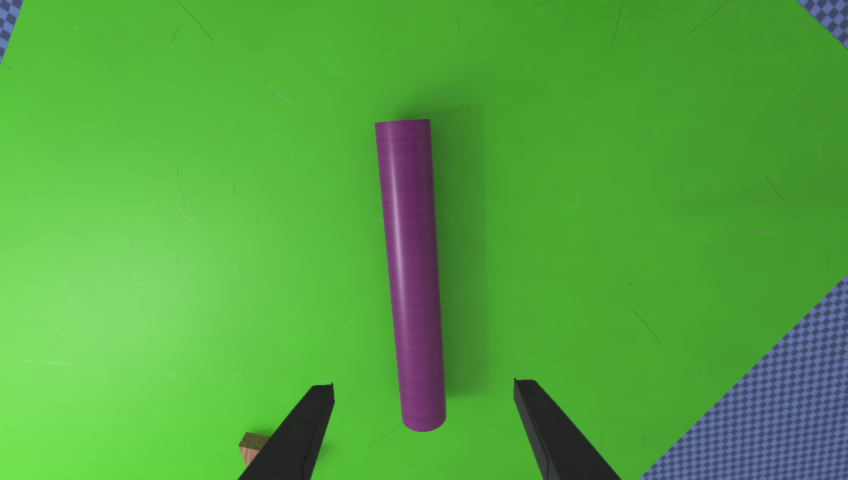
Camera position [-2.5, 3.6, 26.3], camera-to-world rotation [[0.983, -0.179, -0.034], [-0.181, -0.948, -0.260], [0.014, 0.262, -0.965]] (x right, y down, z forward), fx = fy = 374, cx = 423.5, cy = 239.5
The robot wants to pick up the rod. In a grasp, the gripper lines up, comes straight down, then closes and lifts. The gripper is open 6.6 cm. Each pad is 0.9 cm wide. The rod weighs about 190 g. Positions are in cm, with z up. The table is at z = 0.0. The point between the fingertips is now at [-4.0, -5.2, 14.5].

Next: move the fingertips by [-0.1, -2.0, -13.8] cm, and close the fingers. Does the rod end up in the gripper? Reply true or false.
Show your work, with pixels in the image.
Open fingertips: [380, 293] and [469, 291]
Their height above the table: 0.7 cm
Way in: clear.
The fingers overlap it by 2.8 cm from their tips.
Width at the pads: 3.5 cm
Once gripped, the pads press on it head-on.
Weight: about 190 g
Center of mass: [414, 284], 1.1 cm horizontally from the middle of where it's gripped
The pads can hold that.
Answer: true

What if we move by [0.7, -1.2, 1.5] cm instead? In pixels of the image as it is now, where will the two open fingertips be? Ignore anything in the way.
[353, 450] and [549, 445]

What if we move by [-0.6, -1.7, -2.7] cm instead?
[344, 386] and [490, 382]

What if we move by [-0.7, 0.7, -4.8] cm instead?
[337, 317] and [473, 314]

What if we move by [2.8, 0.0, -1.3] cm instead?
[410, 358] and [576, 354]
